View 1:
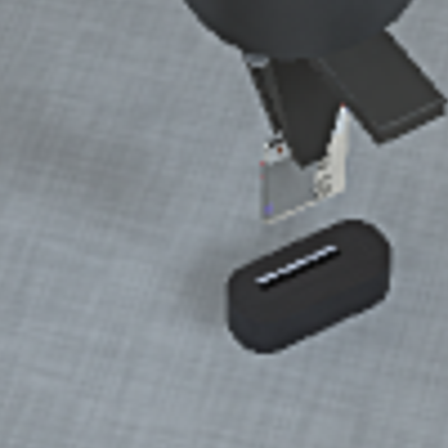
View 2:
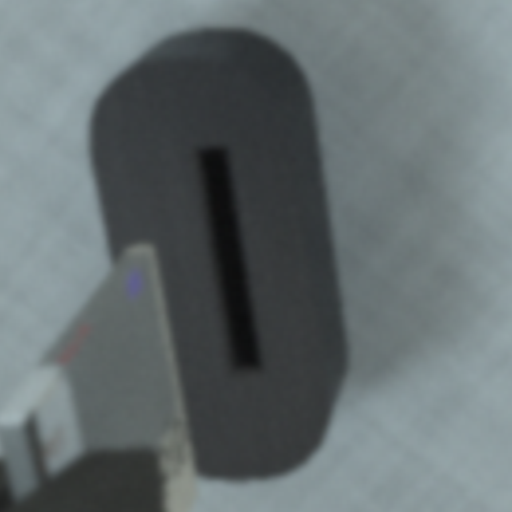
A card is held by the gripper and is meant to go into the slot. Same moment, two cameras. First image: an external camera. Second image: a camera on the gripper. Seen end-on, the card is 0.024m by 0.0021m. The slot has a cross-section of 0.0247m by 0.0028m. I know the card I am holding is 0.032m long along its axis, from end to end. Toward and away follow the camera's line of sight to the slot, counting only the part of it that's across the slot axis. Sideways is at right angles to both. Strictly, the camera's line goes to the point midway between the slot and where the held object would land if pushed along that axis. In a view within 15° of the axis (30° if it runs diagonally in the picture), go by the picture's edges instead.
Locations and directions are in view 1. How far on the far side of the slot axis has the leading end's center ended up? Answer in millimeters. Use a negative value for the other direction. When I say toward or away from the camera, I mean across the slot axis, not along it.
0.1
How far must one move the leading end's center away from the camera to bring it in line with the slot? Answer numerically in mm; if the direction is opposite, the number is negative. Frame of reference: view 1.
-0.1
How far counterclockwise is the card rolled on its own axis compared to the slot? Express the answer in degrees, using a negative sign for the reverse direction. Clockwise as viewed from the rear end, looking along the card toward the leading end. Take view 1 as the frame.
0
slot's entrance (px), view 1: (300, 267)
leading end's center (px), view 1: (302, 205)
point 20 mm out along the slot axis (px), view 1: (302, 221)
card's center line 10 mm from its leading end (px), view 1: (303, 180)
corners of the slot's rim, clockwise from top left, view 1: (258, 282), (336, 246), (341, 253), (264, 289)
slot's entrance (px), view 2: (229, 264)
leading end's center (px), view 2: (165, 373)
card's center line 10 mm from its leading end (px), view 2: (134, 426)
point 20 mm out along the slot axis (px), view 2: (182, 342)
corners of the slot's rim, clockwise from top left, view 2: (197, 152), (223, 150), (259, 370), (234, 371)
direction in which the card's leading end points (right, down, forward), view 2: [0.06, -0.37, 0.93]
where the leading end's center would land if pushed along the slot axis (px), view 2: (230, 264)
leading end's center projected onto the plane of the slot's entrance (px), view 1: (300, 267)
